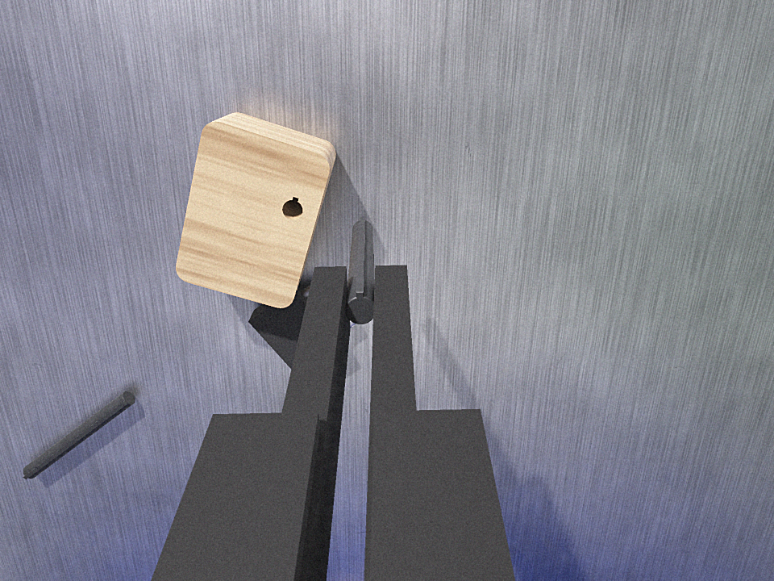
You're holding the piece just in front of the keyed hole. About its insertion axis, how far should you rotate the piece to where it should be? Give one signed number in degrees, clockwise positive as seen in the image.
+19°

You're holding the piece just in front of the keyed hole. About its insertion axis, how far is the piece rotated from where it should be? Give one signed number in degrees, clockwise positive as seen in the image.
-19°

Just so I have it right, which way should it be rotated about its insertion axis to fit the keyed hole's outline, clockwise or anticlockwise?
Clockwise

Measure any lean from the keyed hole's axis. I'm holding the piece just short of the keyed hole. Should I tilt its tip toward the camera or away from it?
Toward the camera.

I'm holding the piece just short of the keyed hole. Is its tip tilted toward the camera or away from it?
Away from the camera.

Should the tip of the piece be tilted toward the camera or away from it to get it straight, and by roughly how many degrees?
Toward the camera, 2°

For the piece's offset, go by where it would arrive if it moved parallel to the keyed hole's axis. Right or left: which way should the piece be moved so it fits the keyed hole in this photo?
left
